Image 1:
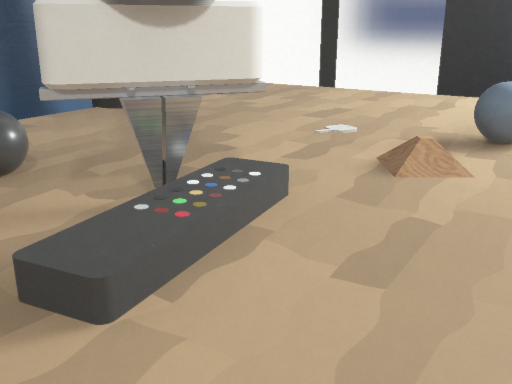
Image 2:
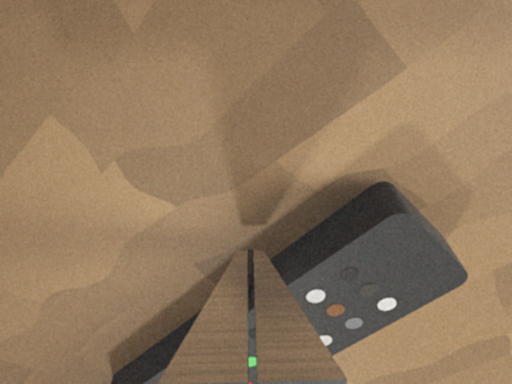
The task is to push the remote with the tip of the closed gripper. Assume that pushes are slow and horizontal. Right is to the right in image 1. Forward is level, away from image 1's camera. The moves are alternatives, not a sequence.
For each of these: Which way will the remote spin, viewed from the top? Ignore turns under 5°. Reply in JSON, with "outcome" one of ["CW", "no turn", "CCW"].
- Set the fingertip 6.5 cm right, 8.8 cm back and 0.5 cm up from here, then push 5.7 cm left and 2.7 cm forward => {"outcome": "CW"}
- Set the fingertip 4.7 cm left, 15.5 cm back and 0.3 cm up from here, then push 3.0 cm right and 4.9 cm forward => {"outcome": "no turn"}
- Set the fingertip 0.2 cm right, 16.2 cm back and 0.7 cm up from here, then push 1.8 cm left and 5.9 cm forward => {"outcome": "CW"}
